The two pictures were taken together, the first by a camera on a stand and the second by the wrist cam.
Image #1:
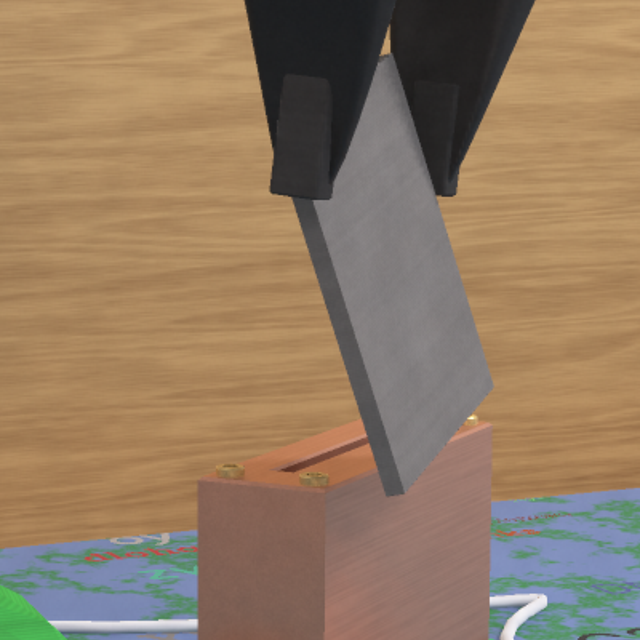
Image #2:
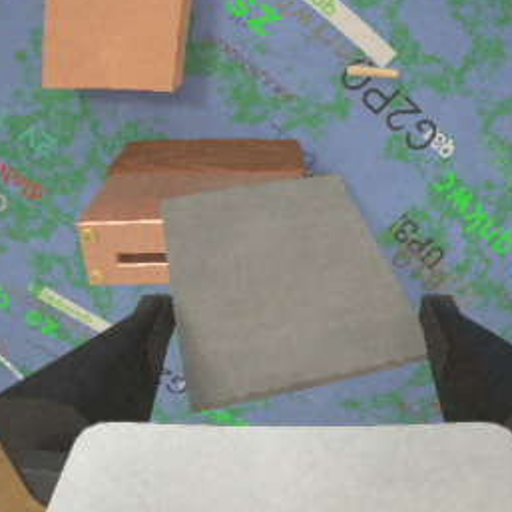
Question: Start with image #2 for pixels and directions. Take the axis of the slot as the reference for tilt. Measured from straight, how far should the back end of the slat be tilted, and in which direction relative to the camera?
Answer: 11.9°, toward the camera

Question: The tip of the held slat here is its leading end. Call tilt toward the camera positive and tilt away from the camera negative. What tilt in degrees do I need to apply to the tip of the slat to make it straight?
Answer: -11.9°

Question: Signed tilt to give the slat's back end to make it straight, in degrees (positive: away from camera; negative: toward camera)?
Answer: -11.9°

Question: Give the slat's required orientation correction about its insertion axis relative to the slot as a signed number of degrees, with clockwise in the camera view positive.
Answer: 3.4°

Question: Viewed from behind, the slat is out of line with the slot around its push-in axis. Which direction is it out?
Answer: Counterclockwise

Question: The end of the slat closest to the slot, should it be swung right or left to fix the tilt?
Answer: It should be swung right.

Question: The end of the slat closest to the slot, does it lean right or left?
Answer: It leans left.

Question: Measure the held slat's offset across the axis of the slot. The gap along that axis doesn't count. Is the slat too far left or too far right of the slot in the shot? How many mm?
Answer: Right, 18.4 mm

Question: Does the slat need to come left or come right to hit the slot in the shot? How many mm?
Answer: Left, 18.4 mm

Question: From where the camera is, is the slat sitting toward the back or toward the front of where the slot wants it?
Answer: front
